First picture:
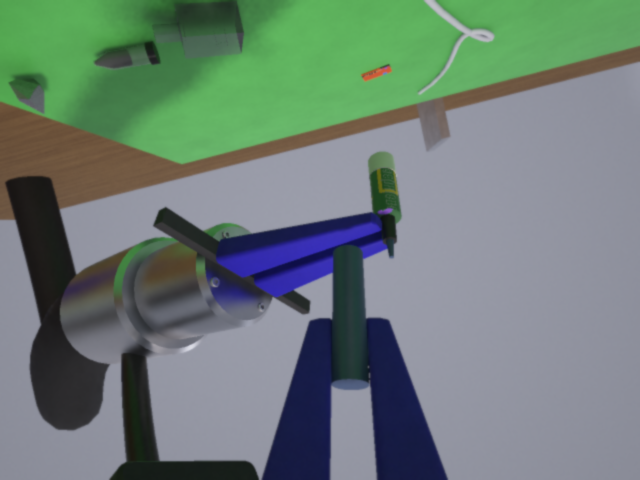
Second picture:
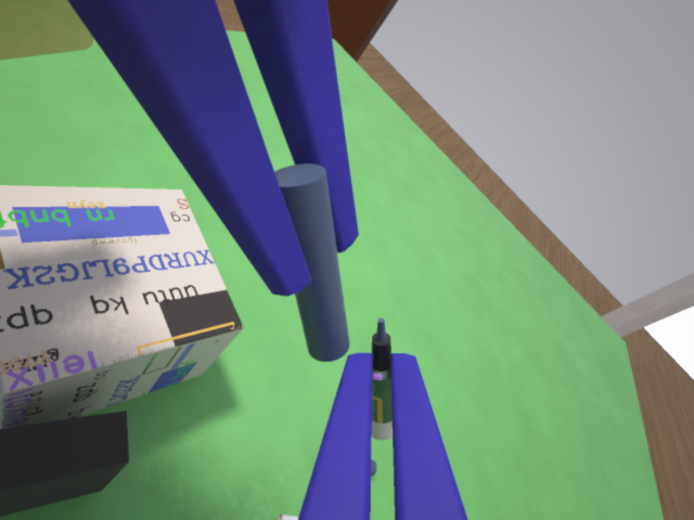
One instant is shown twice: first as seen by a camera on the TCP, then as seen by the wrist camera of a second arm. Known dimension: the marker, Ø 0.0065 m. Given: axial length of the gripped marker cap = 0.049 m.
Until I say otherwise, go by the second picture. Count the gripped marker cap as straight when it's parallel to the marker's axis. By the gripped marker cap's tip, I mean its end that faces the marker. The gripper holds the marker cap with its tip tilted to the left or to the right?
The tip is tilted to the right.
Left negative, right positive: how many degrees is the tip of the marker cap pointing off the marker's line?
2.5°
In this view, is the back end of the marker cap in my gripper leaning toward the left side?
Yes
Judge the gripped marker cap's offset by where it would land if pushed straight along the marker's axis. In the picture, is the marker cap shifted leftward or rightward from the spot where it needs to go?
It's shifted leftward.
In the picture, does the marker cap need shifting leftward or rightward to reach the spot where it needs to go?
It needs shifting rightward.
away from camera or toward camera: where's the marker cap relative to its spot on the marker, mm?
toward camera, 11 mm
